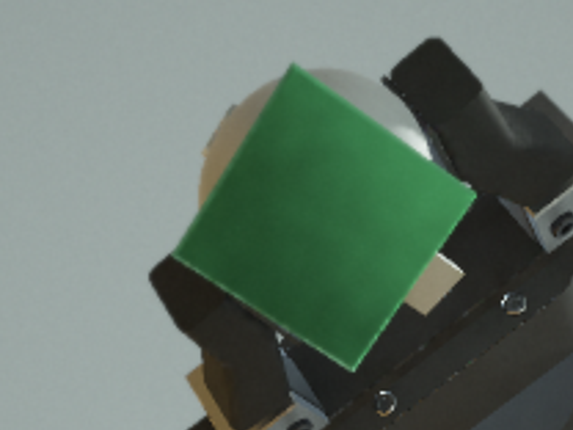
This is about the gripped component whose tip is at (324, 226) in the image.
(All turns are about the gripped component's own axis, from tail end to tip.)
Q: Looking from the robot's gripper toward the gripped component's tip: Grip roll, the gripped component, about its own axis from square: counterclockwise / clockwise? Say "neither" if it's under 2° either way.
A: clockwise
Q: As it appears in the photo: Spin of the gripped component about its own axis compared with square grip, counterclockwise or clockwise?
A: counterclockwise
